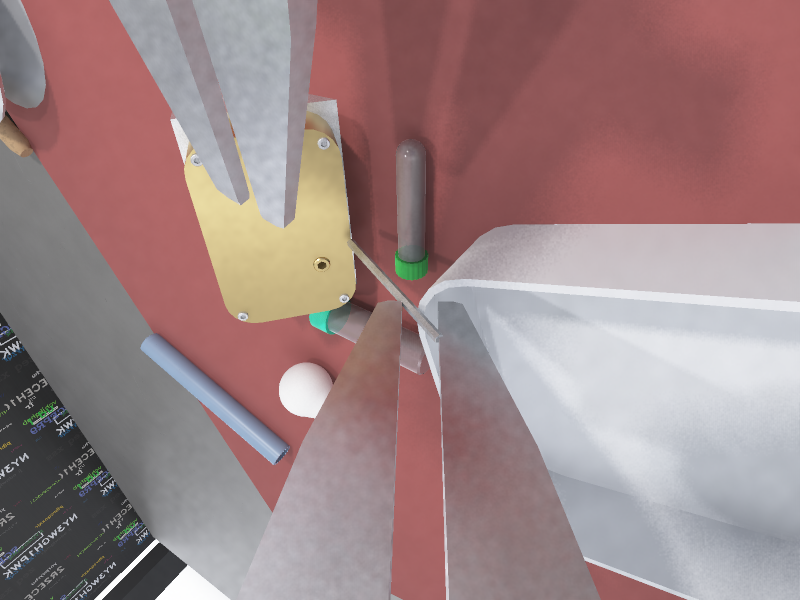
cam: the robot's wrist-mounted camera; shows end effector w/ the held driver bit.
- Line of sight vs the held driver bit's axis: 38°
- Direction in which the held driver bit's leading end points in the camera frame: [-0.48, -0.53, 0.69]
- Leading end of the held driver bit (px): (350, 242)
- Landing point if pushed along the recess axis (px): (349, 240)

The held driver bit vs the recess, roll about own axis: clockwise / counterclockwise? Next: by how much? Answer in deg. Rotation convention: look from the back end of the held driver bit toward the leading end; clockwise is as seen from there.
Hard to tell from this view: probably between 10° clockwise and 24° counterclockwise. I'd look again from closer, or from another side.
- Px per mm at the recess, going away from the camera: 2.1
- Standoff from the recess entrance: 1 mm

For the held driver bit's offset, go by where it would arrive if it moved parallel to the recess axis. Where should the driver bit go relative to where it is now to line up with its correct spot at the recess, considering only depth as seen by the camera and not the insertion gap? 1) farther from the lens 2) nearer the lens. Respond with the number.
1
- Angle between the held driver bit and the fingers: 31°

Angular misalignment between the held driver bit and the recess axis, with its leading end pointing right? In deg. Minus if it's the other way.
-16

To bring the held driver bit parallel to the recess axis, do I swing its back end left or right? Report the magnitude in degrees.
Left, 16°
